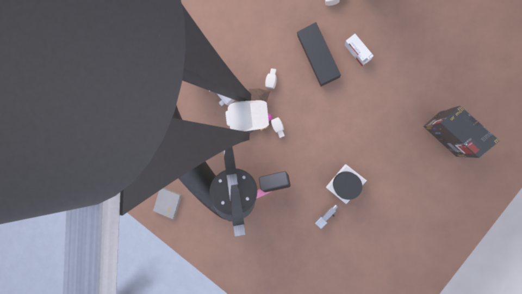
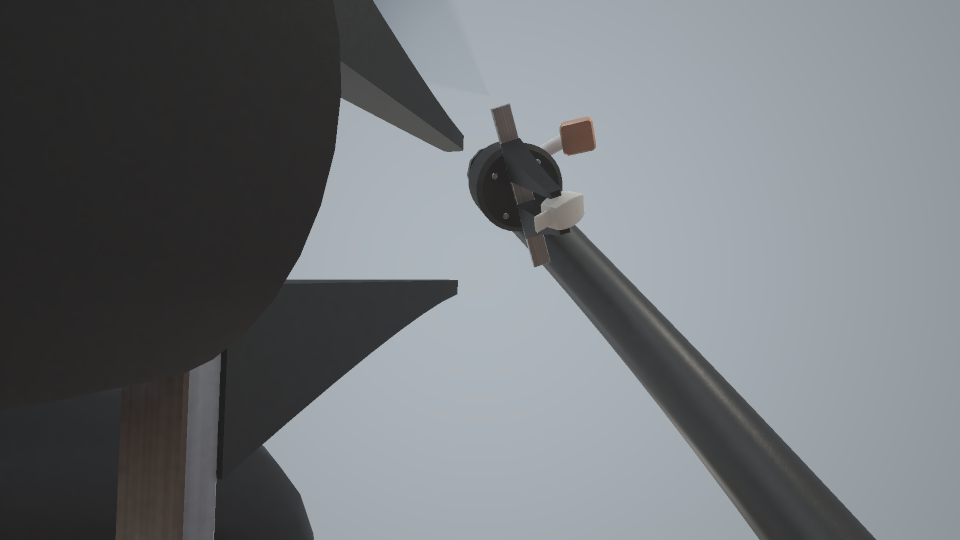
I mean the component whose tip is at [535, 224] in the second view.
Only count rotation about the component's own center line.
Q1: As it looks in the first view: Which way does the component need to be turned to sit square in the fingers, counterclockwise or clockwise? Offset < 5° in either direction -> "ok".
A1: clockwise
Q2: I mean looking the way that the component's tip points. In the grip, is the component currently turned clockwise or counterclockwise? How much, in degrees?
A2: 11° counterclockwise
